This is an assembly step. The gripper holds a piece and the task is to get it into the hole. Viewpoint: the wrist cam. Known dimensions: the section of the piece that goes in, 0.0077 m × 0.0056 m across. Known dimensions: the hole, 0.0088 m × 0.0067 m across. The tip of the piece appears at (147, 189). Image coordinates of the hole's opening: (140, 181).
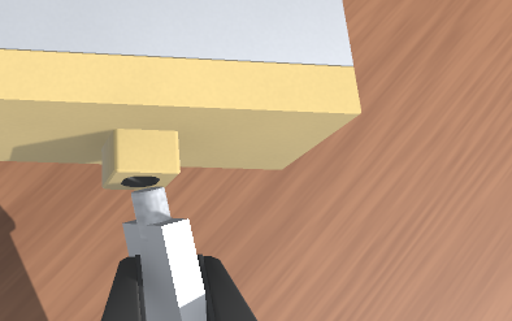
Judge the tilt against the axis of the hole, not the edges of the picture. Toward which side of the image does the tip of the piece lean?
Left
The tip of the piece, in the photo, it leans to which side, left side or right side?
left
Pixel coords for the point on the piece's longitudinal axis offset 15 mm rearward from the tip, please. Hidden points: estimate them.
(164, 271)
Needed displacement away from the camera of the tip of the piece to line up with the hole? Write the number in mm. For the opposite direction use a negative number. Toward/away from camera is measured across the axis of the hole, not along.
-1
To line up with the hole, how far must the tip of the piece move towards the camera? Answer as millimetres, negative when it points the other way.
+1
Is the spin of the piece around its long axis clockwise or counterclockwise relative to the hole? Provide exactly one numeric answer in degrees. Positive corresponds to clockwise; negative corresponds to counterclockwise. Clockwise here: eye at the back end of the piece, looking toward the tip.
+10
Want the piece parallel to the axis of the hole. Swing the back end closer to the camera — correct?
Yes
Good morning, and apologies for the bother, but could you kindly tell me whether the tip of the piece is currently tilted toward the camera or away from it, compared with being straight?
Toward
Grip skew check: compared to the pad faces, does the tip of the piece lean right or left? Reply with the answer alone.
Left
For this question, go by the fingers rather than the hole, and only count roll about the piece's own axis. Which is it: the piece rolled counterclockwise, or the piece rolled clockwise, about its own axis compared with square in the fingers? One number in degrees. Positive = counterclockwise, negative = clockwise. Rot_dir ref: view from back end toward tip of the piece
-21
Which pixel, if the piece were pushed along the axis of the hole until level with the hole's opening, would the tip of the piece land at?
(146, 182)
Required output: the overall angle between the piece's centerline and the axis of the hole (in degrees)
20
